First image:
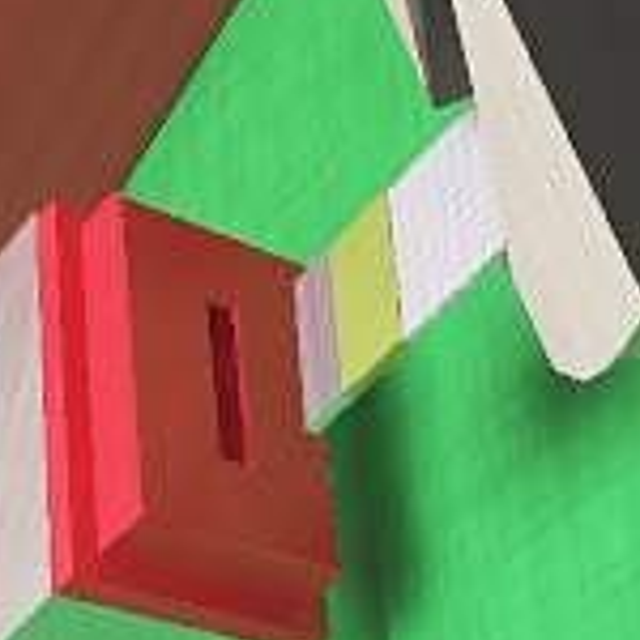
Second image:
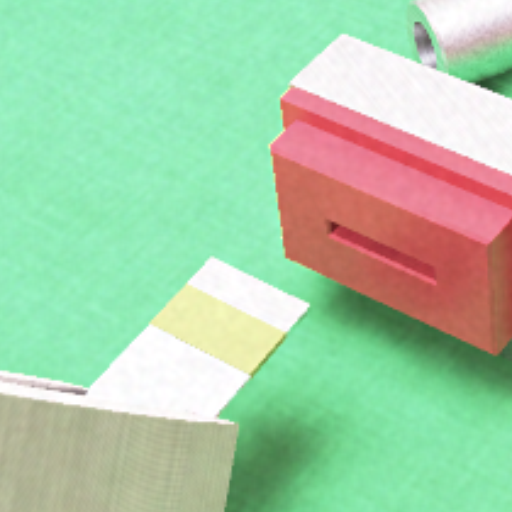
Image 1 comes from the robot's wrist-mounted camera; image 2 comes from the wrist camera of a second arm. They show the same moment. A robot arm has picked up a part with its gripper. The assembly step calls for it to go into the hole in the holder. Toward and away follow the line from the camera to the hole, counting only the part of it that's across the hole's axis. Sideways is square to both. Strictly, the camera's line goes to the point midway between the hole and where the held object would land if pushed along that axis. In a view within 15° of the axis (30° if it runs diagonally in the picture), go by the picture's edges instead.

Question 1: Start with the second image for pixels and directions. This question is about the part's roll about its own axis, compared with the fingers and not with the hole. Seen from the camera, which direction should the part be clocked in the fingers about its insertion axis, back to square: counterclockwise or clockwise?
counterclockwise
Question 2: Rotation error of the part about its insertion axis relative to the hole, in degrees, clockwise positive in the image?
+3
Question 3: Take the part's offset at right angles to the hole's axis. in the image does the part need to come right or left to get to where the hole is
right
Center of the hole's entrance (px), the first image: (229, 380)
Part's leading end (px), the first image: (305, 357)
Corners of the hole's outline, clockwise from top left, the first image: (210, 300), (234, 308), (249, 462), (224, 455)
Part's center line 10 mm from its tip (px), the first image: (399, 264)
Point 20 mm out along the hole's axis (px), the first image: (398, 210)
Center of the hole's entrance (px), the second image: (380, 251)
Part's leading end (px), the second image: (260, 283)
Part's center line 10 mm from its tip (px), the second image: (199, 351)
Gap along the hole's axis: 11.4 mm
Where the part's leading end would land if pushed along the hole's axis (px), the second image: (328, 214)
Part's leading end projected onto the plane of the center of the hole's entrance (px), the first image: (211, 449)
